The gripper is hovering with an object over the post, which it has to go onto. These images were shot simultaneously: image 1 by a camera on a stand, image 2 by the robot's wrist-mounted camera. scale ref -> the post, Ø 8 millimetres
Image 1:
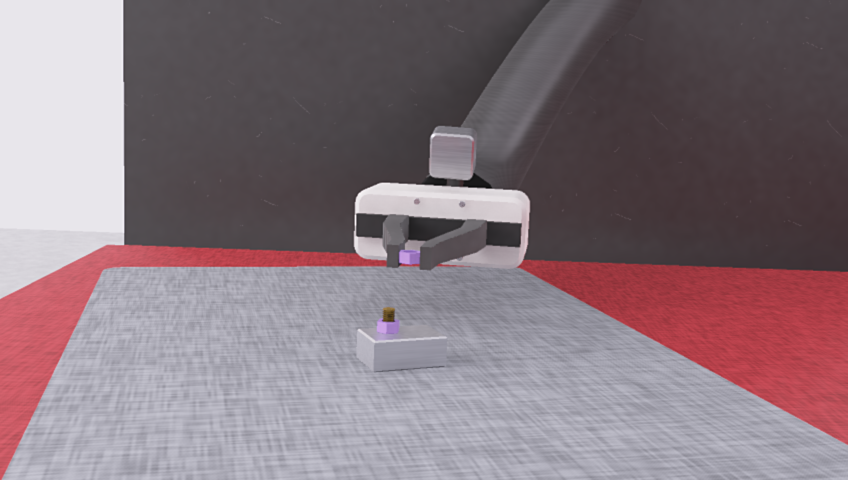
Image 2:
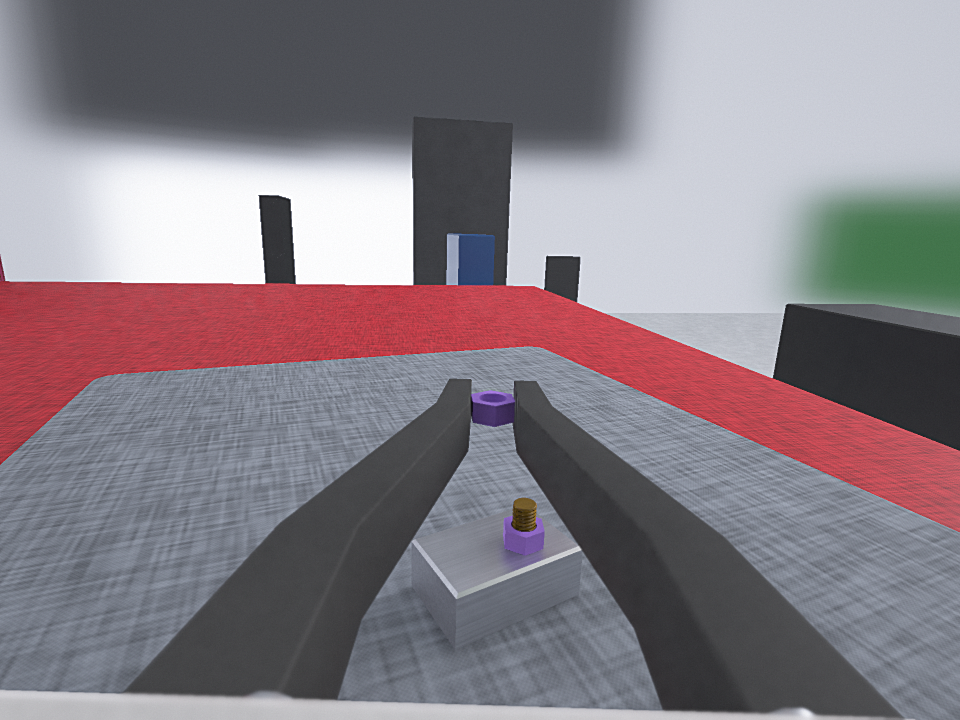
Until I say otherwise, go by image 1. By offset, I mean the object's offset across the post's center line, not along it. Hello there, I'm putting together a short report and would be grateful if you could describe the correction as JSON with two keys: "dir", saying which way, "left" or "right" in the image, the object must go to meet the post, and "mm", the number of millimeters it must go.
{"dir": "left", "mm": 12}

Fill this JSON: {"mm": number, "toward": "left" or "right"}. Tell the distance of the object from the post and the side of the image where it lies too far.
{"mm": 12, "toward": "right"}
